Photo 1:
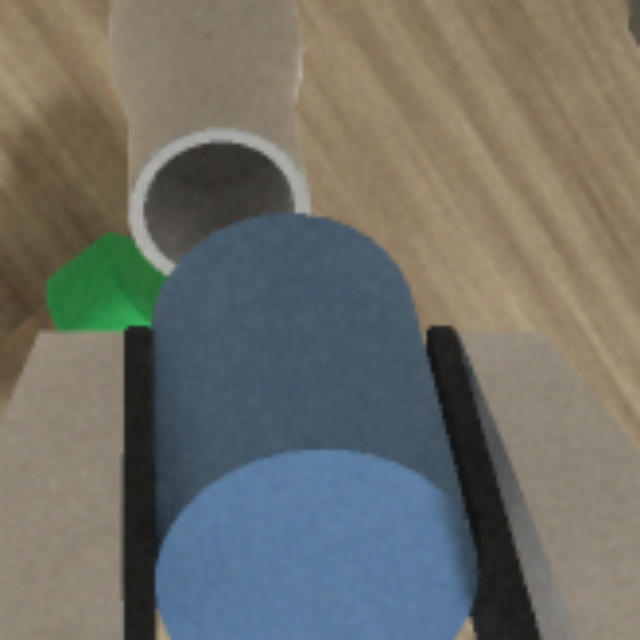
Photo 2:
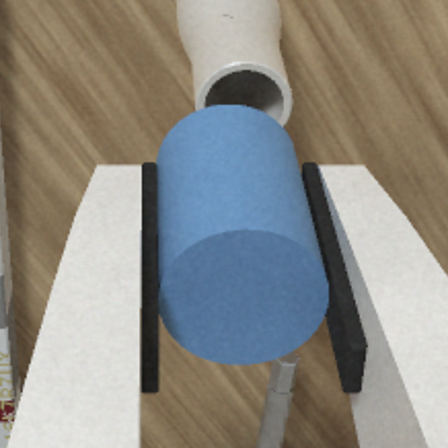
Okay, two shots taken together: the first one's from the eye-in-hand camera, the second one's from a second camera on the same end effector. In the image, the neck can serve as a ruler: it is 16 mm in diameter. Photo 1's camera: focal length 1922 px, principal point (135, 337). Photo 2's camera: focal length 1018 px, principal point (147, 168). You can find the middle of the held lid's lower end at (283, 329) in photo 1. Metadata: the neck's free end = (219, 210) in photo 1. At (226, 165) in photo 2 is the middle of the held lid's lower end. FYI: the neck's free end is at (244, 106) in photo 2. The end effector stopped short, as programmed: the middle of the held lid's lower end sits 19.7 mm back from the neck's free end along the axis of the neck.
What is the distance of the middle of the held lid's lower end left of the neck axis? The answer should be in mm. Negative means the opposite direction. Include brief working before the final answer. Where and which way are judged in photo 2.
Leading end at (226, 165), neck at (244, 106)
Gap along the axis ≈ 19.7 mm
Pushed straight on, it lands at (218, 104)
Its miss has a component of 25.4 px left
Scale that way ≈ 6.12 px/mm
Offset = 25.4 / 6.12 = 4.2 mm
=> 4.2
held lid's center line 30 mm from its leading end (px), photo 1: (313, 565)
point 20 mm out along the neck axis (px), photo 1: (228, 327)
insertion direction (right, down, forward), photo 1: [0.00, -0.51, 0.86]
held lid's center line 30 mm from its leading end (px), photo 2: (242, 290)
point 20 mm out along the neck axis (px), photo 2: (255, 168)
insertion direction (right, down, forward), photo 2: [0.00, -0.51, 0.86]
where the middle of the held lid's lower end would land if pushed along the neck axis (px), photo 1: (268, 213)
